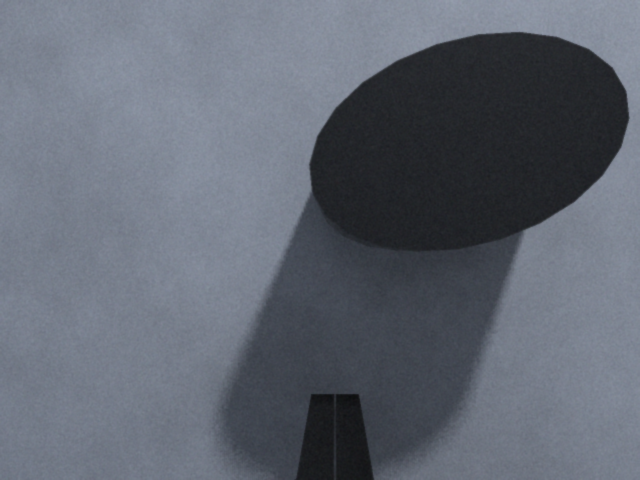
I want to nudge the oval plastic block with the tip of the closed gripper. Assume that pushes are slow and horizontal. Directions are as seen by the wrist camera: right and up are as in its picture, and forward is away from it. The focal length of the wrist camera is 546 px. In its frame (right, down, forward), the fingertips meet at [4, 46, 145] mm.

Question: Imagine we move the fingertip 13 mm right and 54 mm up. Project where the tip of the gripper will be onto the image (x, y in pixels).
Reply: [382, 208]

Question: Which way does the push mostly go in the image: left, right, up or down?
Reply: up

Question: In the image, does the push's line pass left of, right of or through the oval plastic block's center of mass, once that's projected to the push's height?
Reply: Left of it

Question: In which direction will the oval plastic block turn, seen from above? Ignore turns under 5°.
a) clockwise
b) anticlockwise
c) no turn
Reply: a
